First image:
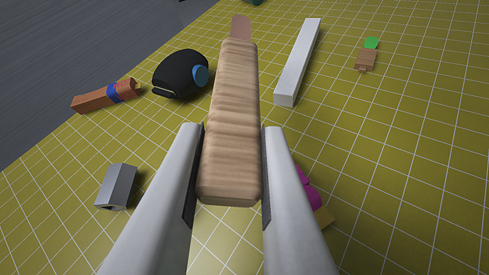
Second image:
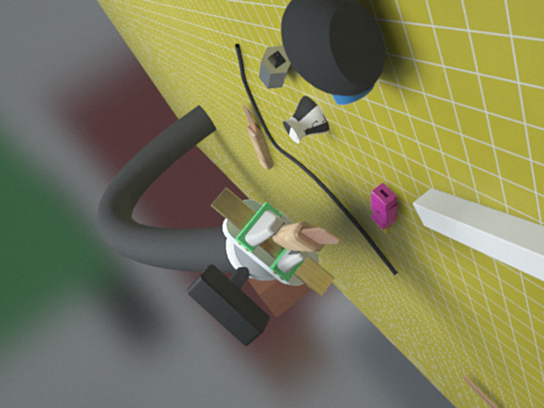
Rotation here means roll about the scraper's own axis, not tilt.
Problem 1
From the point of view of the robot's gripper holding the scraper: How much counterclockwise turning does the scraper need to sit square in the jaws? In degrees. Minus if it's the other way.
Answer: 7.4

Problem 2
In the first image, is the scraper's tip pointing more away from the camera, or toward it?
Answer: Away

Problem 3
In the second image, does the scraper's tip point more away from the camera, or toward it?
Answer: Toward
